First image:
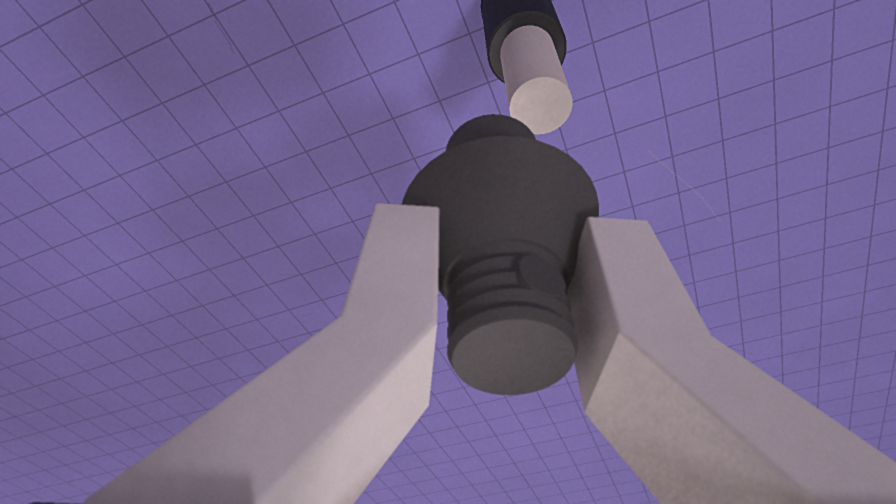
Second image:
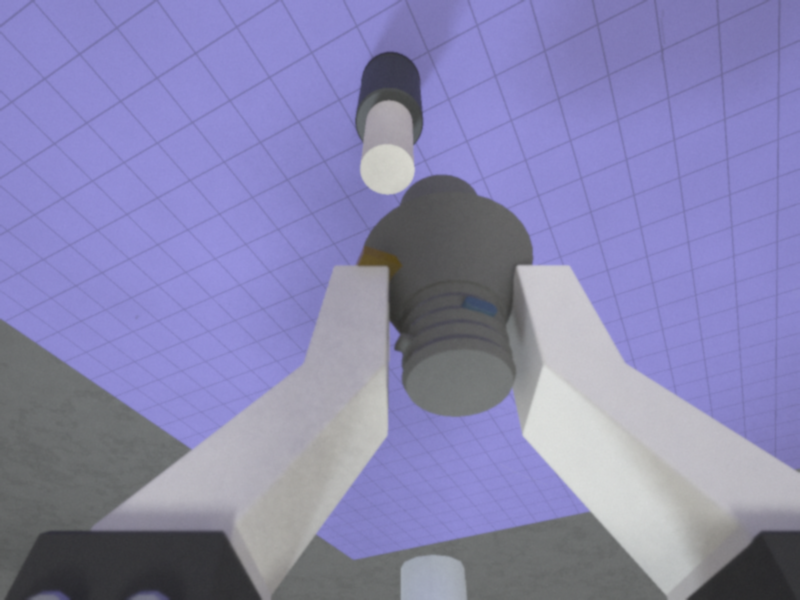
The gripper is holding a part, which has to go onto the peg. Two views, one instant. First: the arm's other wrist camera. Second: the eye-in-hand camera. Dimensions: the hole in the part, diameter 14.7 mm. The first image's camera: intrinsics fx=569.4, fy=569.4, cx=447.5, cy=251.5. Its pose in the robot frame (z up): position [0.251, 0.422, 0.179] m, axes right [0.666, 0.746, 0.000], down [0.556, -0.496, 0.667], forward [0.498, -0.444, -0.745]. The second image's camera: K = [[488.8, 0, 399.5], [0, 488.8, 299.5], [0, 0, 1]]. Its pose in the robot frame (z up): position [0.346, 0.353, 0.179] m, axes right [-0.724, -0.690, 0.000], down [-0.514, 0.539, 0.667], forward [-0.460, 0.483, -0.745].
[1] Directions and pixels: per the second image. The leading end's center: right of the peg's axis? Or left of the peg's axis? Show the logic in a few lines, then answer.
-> Leading end at (439, 210), peg at (387, 170)
Gap along the axis ≈ 20.2 mm
Pushed straight on, it lands at (434, 167)
Its miss has a component of 47.4 px right
Scale that way ≈ 3.99 px/mm
Offset = 47.4 / 3.99 = 11.9 mm
=> right

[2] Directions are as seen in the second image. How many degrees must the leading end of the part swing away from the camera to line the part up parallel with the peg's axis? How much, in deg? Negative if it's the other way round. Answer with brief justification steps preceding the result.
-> Leading end at (439, 210)
30 mm back along its center line: (449, 302)
If it were straight, that would be at (449, 302)
The difference has a component of 0.0 px toward the camera
At about 4.26 px/mm, that's 0.0 / 4.26 = 0.0 mm
Its rear end leans asin(0.0 / 30) = 0° that way
=> 0

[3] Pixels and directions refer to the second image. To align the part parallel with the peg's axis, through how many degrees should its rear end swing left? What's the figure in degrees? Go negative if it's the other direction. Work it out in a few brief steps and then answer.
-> Leading end at (439, 210)
30 mm back along its center line: (449, 302)
If it were straight, that would be at (449, 302)
The difference has a component of 0.0 px left
At about 5.76 px/mm, that's 0.0 / 5.76 = 0.0 mm
Its rear end leans asin(0.0 / 30) = 0° that way
=> 0

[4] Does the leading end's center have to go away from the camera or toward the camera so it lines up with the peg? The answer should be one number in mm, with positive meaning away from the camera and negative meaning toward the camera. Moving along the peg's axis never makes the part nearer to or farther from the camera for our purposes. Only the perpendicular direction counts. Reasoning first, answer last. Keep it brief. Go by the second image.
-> The second image: leading end at (439, 210), peg at (387, 170)
The first image: leading end at (491, 155), peg at (540, 106)
Let g be the gap along the axis, d the offset away from the second image's camera, and s the offset to the right in the second image
s ≈ 11.9 mm
In the second image it looks 8.0 mm out along the axis: 0.45 g + 0.89 d - 0.09 s = 8.0
In the first image it looks 6.1 mm out along the axis: 0.48 g - 0.82 d - 0.31 s = 6.1
Solving: g = 20.3 mm, d = -0.1 mm
=> 0.1
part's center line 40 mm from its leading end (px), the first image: (508, 312)
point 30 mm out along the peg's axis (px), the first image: (561, 187)
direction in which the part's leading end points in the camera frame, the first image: [0.00, -0.67, 0.74]
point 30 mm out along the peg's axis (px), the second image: (384, 238)
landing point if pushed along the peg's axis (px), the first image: (486, 105)

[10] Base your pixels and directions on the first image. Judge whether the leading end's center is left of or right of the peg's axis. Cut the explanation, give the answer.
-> left

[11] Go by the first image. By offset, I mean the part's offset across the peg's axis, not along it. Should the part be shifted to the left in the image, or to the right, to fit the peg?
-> It should be shifted to the right.
